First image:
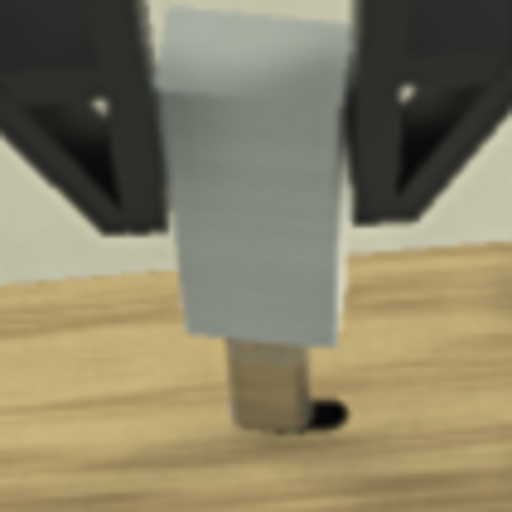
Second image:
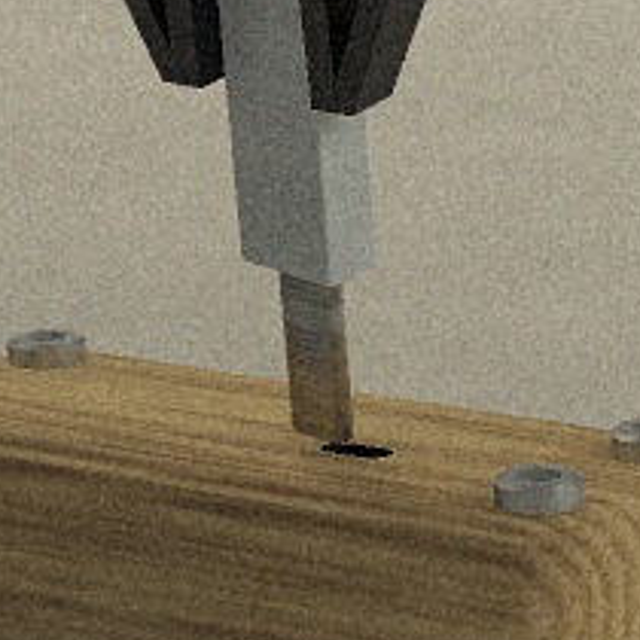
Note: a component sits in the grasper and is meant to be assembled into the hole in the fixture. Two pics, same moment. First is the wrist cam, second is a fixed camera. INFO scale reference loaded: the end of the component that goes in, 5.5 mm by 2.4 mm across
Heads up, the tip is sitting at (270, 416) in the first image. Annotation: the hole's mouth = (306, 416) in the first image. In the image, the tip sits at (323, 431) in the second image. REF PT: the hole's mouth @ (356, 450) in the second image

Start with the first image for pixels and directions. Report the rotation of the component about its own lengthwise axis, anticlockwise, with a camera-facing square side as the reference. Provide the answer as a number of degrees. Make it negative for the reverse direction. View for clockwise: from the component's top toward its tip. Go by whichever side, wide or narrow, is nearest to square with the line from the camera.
-9
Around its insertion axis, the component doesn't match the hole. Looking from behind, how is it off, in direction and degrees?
Clockwise by 9°
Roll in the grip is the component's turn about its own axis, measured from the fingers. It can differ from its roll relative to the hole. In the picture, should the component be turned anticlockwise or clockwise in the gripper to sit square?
anticlockwise
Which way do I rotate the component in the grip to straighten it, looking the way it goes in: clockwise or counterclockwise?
counterclockwise
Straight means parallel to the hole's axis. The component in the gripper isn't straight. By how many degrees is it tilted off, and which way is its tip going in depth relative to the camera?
10°, tip away from the camera
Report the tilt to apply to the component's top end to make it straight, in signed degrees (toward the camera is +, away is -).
-10°
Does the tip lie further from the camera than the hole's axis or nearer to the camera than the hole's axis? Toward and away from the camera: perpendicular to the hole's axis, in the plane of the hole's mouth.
nearer
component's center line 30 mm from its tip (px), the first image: (256, 128)
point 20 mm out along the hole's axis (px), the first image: (279, 200)
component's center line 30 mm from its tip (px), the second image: (290, 44)
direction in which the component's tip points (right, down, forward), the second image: [0.05, 0.91, 0.40]
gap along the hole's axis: 1.3 mm
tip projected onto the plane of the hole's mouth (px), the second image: (323, 448)
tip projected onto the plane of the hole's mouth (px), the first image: (272, 428)
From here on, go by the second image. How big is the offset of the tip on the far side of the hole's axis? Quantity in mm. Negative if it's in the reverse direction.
0.8
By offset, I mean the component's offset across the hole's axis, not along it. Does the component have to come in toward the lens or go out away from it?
in
